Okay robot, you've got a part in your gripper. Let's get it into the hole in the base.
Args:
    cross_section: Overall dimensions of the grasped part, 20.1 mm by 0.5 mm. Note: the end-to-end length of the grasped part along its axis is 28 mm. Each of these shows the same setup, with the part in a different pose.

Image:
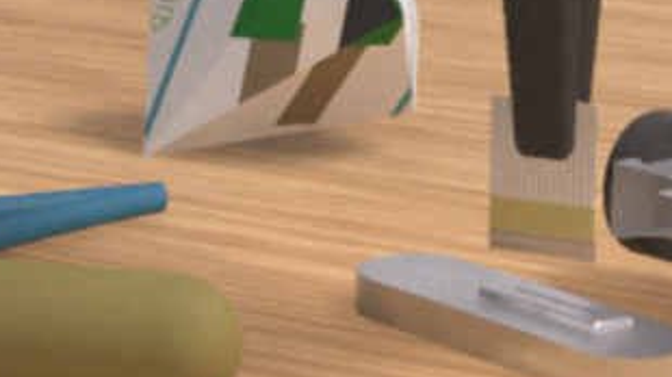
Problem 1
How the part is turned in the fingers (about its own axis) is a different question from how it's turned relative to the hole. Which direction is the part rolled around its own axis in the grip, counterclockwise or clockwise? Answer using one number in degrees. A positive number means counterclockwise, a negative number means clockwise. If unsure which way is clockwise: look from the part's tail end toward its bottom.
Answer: 0
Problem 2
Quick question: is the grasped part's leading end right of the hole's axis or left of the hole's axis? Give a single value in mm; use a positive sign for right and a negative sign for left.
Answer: -2.7
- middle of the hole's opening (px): (554, 299)
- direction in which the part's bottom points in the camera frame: [0.00, 0.99, 0.13]

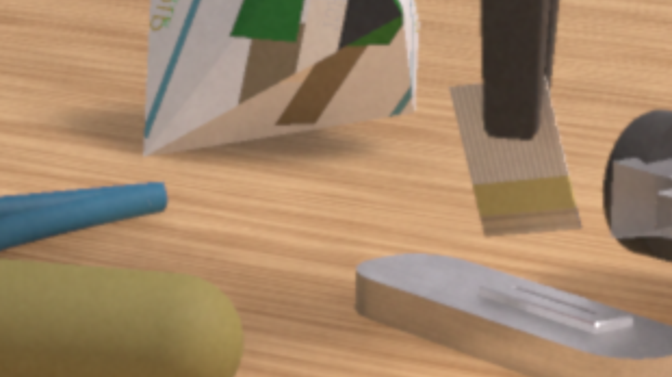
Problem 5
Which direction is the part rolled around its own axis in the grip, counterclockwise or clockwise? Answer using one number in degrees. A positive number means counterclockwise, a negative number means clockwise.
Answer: -19
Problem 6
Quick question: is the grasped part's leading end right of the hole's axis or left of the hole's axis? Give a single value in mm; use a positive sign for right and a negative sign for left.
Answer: -4.5
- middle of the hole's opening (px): (554, 299)
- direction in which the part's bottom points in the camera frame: [0.24, 0.97, 0.07]

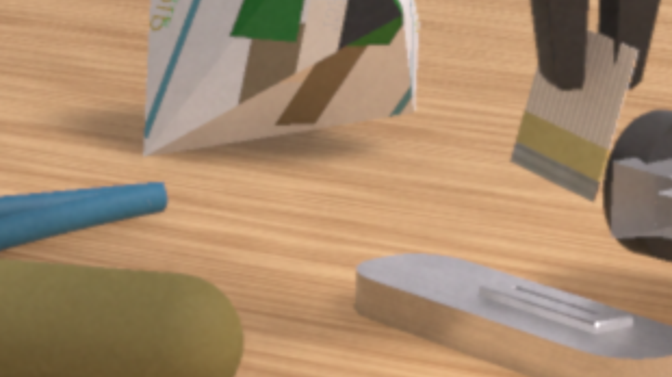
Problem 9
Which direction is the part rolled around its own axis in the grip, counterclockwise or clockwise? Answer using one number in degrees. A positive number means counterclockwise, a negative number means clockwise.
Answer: 30
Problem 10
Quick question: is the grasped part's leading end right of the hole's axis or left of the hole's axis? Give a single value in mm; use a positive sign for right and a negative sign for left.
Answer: -1.5
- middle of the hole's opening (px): (554, 299)
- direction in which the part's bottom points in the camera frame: [-0.25, 0.96, 0.16]
